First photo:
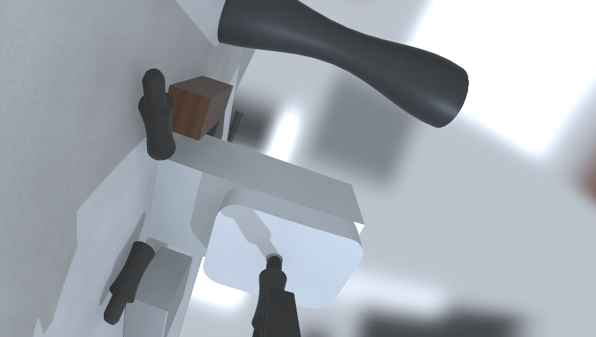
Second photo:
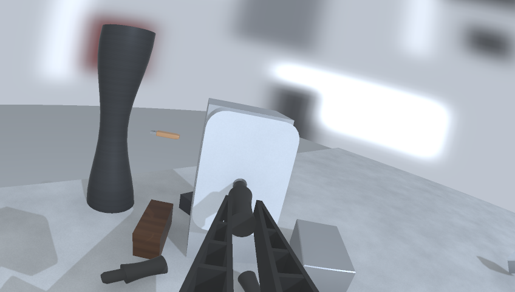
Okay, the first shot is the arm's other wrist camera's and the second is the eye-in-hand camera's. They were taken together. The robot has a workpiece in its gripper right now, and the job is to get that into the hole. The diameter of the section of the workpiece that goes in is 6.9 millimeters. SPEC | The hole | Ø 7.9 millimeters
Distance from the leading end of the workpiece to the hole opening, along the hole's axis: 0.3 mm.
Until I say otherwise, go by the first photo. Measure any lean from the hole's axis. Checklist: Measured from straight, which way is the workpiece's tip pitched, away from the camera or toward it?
The tip is pitched 6° away from the camera.

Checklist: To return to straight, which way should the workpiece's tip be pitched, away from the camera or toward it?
The tip should be pitched 6° toward the camera.
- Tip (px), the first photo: (274, 259)
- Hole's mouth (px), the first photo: (274, 259)
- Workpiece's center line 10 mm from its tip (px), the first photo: (273, 273)
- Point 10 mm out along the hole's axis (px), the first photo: (272, 274)
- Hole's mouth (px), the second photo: (239, 185)
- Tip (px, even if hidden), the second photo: (239, 185)
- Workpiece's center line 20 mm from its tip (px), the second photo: (240, 202)
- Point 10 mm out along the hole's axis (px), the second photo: (242, 192)
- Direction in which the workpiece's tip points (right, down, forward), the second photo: [-0.09, -0.27, 0.96]
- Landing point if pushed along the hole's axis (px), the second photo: (239, 184)
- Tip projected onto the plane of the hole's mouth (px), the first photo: (274, 259)
